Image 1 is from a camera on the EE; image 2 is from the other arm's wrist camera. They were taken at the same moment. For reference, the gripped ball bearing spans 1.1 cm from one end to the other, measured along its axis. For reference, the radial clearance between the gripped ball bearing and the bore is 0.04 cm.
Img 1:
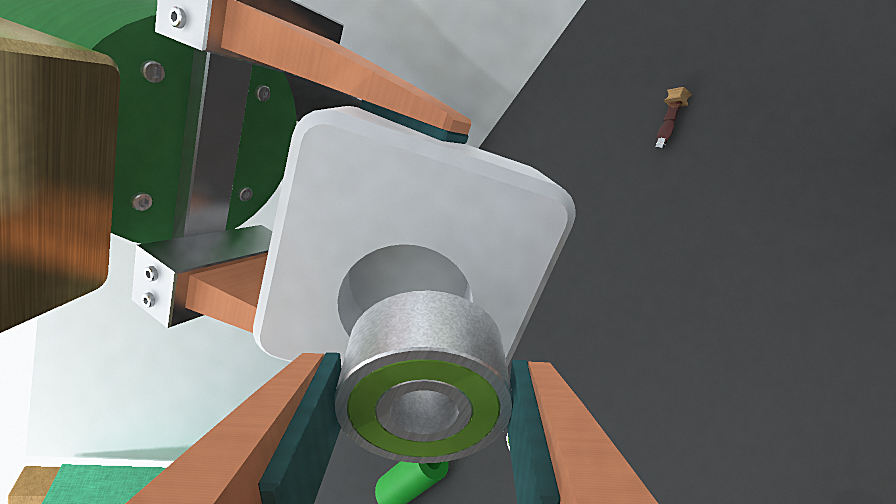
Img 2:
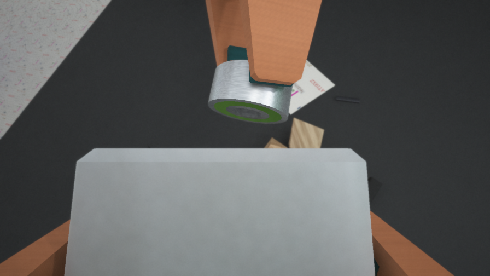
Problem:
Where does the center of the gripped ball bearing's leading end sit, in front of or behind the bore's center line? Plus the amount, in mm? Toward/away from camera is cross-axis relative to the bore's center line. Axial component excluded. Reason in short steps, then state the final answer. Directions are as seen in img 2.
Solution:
Img 2: leading end at [247, 113], bore at [248, 152]
Img 1: leading end at [426, 351], bore at [405, 307]
Let g be the gap along the axis, d the offset away from img 2's camera, and s the offset to the right in img 2
s ≈ -0.3 mm
In img 2 it looks 12.4 mm out along the axis: 1.0 g - 0.03 d = 12.4
In img 1 it looks 4.2 mm across the axis (right is positive): 0.98 d - 0.21 s = 4.2
Solving: g = 12.5 mm, d = 4.2 mm
Answer: 4.2 mm behind

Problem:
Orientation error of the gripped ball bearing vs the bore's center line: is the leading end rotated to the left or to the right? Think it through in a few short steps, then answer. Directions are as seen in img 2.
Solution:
Leading end at [247, 113]
10 mm back along its center line: [253, 83]
If it were straight, that would be at [247, 82]
The difference has a component of 5.6 px to the right
At about 3.1 px/mm, that's 5.6 / 3.1 = 1.8 mm
Its rear end leans asin(1.8 / 10) = 10° that way, so its leading end points to the left
Answer: Left

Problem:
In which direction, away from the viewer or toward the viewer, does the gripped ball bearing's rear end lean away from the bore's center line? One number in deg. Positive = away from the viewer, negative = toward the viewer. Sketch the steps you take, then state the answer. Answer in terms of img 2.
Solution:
Leading end at [247, 113]
10 mm back along its center line: [253, 83]
If it were straight, that would be at [247, 82]
The difference has a component of 0.5 px away from the viewer
At about 1.08 px/mm, that's 0.5 / 1.08 = 0.5 mm
Its rear end leans asin(0.5 / 10) = 3° that way, so its leading end points toward the viewer
Answer: 3
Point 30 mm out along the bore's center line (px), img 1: [391, 432]
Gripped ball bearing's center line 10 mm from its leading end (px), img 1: [424, 404]
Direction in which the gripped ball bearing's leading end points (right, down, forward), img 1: [-0.02, -0.50, 0.86]
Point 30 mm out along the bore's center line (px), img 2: [248, 54]
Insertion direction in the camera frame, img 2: [0.00, 0.99, -0.14]
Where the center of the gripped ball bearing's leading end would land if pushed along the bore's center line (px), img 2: [247, 152]
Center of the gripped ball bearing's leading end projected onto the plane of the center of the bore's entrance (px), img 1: [426, 311]
